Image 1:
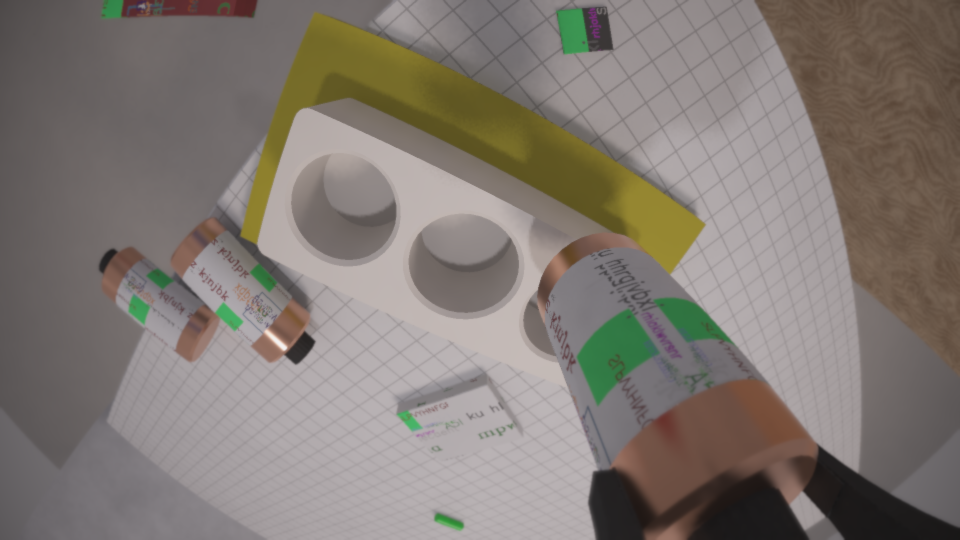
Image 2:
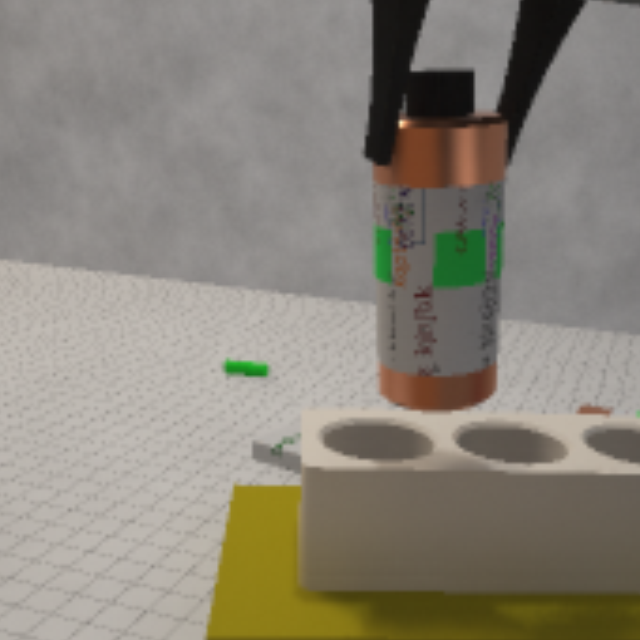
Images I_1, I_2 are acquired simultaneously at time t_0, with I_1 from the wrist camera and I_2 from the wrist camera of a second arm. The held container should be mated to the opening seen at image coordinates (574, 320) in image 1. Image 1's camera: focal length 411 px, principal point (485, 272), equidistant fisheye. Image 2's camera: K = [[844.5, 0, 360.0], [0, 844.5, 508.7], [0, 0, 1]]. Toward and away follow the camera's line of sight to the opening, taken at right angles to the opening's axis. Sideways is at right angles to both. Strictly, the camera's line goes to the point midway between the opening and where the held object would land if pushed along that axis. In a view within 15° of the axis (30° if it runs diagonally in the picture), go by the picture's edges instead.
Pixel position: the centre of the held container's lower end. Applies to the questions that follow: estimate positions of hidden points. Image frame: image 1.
(595, 287)
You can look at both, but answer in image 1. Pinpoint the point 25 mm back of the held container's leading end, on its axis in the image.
(623, 330)
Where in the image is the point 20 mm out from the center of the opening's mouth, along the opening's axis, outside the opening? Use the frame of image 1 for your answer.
(583, 349)
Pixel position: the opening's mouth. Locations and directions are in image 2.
(379, 437)
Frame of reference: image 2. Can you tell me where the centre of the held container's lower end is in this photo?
(436, 392)
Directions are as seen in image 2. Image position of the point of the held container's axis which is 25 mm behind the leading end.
(437, 322)
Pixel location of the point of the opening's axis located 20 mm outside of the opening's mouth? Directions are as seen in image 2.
(382, 388)
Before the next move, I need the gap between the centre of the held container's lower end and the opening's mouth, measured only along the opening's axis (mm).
28 mm
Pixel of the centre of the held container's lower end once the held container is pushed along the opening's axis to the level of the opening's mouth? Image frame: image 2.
(430, 465)
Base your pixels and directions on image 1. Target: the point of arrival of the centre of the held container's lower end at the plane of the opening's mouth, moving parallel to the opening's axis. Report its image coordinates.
(578, 252)
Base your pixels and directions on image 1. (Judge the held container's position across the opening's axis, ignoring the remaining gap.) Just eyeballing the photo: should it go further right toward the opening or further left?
It should go further left.
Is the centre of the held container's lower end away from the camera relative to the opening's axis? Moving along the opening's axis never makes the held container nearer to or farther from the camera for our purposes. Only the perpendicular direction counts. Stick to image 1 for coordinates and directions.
no
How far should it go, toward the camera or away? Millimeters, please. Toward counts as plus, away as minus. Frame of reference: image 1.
-30 mm
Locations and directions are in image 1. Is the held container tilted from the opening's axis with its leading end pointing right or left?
left
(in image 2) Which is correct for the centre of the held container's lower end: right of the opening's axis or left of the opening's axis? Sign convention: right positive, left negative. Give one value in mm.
20
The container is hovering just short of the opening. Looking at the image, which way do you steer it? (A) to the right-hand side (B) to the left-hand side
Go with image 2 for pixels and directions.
B
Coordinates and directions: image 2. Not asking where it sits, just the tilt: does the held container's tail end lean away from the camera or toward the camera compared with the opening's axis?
toward
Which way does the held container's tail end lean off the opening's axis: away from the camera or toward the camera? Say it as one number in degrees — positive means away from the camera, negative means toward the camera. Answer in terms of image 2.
-3.3
